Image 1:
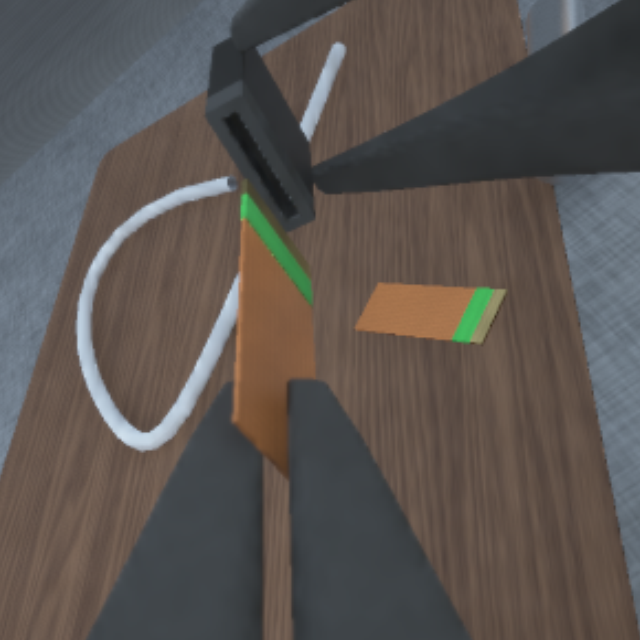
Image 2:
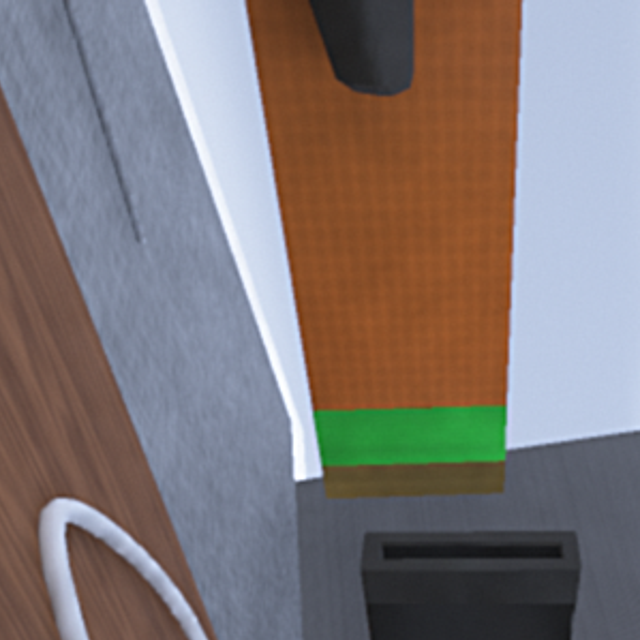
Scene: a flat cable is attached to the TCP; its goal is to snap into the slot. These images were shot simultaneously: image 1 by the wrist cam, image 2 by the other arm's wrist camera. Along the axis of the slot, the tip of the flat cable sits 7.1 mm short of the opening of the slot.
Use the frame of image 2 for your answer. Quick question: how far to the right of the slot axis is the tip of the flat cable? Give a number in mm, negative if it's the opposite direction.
-6
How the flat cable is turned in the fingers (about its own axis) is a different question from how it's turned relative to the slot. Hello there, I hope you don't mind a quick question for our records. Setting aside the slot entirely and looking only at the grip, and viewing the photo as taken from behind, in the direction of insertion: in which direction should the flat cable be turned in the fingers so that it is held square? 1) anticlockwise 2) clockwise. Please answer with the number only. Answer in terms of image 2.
2
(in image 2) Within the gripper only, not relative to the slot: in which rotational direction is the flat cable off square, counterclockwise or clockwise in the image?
Counterclockwise
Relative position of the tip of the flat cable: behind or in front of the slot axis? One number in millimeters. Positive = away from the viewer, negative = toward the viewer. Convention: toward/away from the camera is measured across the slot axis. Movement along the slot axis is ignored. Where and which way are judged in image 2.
1
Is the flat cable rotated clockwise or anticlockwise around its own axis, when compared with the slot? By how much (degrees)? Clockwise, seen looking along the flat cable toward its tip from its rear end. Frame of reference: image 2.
Anticlockwise, 2.6 degrees
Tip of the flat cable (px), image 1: (277, 225)
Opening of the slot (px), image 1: (262, 169)
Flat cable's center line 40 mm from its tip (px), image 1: (280, 422)
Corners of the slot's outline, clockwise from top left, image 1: (223, 120), (236, 113), (299, 214), (286, 220)
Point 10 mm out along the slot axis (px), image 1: (262, 205)
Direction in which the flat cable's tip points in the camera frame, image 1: [0.00, -0.69, 0.72]
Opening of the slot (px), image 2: (470, 550)
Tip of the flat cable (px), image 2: (415, 493)
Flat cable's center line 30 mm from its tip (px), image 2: (395, 166)
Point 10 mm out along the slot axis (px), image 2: (470, 473)
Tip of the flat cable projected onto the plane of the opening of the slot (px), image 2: (418, 546)
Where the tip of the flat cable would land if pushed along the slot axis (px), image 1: (277, 199)
